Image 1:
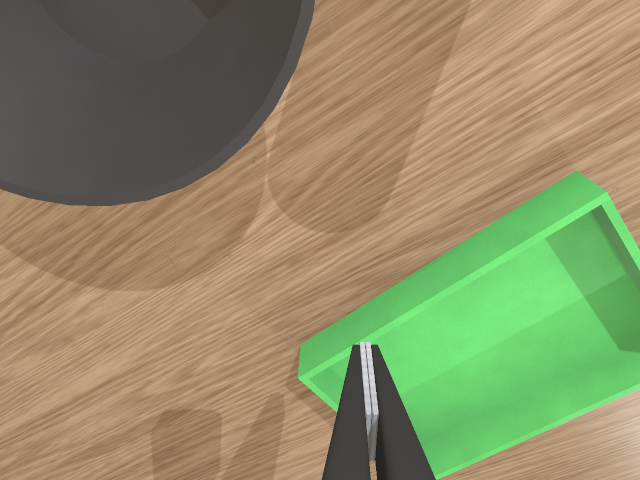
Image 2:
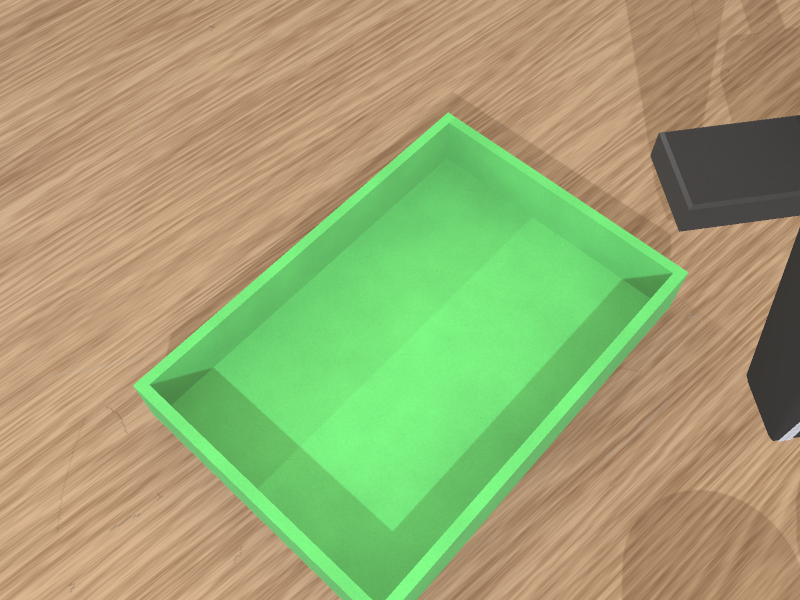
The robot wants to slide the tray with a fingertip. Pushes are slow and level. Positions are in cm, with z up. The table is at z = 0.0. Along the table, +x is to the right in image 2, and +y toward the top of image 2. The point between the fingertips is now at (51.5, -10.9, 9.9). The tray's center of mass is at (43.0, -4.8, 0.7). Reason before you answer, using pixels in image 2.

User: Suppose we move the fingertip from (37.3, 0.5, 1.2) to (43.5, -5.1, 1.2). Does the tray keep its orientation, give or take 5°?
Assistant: Center of mass: (419, 349)
Path: (277, 229) to (433, 353)
Looking along the push, its line passes 0.1 cm left of the center of mass.
That leaves almost no lever to turn it.
Answer: Yes.
